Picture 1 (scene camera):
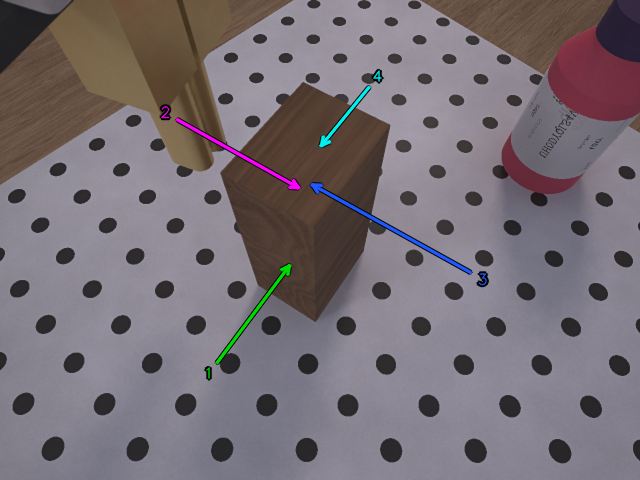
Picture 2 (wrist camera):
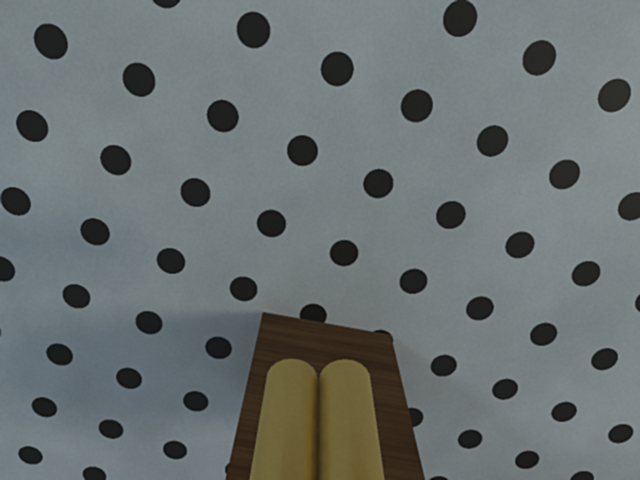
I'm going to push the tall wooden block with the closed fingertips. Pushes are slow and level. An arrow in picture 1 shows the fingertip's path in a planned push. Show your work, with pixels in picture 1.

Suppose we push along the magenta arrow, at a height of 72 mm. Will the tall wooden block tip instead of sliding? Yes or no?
Center of mass: (310, 221)
Path: (177, 119) to (298, 187)
The push is 72 mm up, and the edge of the base is 17 mm past the center of mass.
Tipping takes table friction over about 0.2, and most tables have more.
Answer: Yes
